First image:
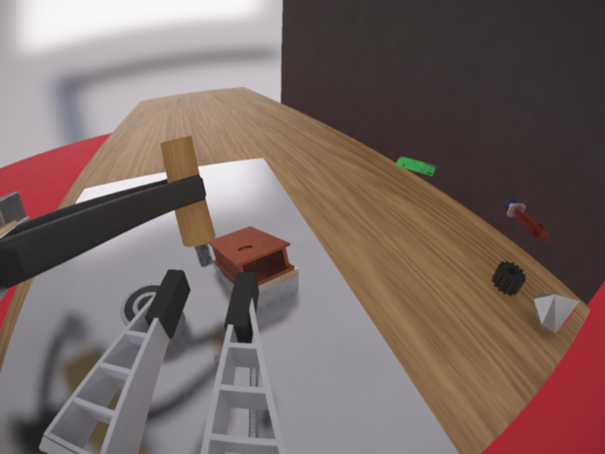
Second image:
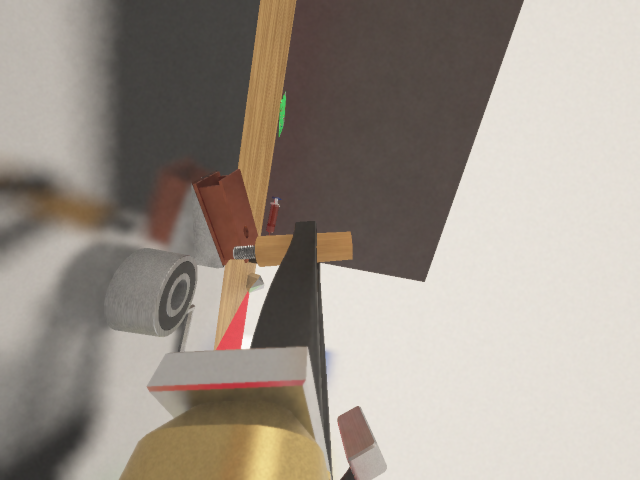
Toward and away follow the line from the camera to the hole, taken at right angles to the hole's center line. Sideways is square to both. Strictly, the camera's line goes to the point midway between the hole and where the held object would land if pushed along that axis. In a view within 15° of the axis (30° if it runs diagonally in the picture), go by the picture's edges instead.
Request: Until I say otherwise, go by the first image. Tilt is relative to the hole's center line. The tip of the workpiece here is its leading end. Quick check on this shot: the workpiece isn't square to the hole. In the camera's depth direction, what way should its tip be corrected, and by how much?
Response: Toward the camera, 2°
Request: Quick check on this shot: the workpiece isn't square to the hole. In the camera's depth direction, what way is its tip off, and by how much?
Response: Away from the camera, 2°
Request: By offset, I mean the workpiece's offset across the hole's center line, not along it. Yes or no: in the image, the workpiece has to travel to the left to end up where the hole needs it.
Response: No
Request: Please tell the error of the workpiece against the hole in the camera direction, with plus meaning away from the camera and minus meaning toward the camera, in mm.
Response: -9.8 mm
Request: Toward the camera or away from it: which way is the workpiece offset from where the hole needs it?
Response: Toward
